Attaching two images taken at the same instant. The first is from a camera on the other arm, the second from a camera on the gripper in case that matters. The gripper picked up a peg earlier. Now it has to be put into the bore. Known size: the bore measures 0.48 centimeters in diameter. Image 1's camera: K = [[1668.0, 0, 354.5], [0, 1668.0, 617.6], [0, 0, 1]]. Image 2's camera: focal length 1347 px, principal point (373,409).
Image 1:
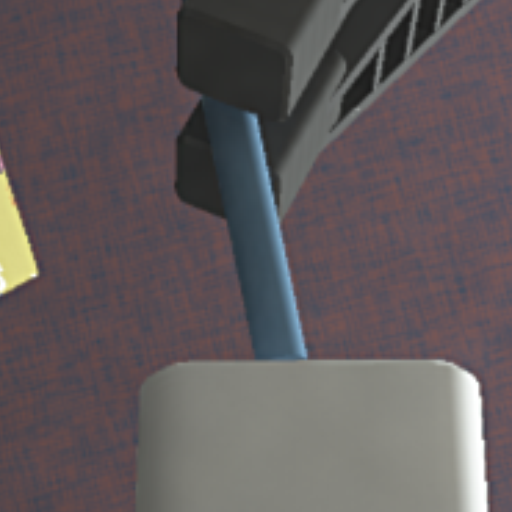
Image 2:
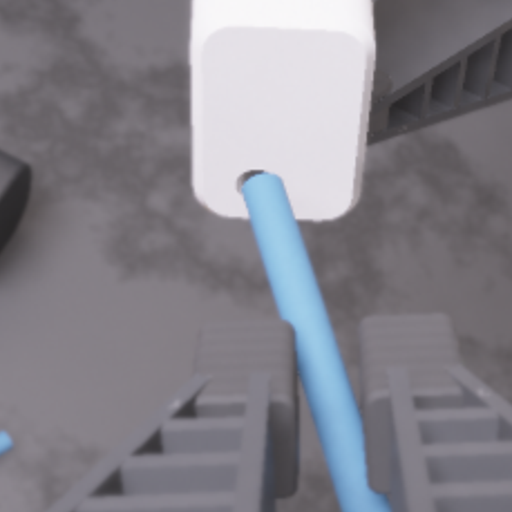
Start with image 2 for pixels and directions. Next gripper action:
Swing the peg's tail end 15° left and 11° closer to the camera, pivoting on its tip. Shift the peg 0.0006 m left and 0.0057 m farther from the camera. Then push it straight in.
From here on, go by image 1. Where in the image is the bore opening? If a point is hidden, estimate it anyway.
(217,431)
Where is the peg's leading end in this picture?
(282,365)
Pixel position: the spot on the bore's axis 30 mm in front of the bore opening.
(221,160)
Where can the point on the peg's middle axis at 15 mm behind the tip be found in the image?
(249,208)
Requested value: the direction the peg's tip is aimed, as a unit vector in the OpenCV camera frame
[0.20, 0.97, -0.17]
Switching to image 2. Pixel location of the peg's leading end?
(262,186)
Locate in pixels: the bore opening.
(256,185)
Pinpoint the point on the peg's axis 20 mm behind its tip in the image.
(313,345)
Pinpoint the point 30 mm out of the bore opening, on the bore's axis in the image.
(255,392)
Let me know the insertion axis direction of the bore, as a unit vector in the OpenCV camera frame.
[-0.05, -0.78, 0.62]
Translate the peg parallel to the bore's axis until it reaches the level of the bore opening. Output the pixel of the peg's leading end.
(262,146)
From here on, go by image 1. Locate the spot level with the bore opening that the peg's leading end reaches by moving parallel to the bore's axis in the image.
(282,427)
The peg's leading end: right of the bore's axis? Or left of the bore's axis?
Right
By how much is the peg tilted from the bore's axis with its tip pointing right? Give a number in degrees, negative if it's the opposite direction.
11
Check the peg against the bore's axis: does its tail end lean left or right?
Left
